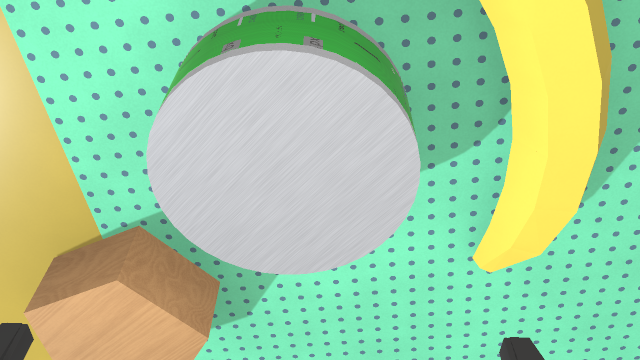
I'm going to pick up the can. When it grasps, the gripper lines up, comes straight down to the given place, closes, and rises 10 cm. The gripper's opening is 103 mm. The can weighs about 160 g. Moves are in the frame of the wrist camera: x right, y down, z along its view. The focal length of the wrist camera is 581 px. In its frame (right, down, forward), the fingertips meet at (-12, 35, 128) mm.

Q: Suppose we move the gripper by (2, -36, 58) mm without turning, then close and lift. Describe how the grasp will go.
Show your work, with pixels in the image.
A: Open fingertips: (126, 170) and (449, 179)
Their height above the table: 32 mm
Way in: clear.
The fingers overlap it by 3 mm from their tips.
Width at the pads: 84 mm
Once gripped, the pads press on it head-on.
Weight: about 160 g
Center of mass: (287, 147), 3 mm horizontally from the middle of where it's gripped
The pads can hold that.
Answer: It's held firmly, and lifts cleanly.
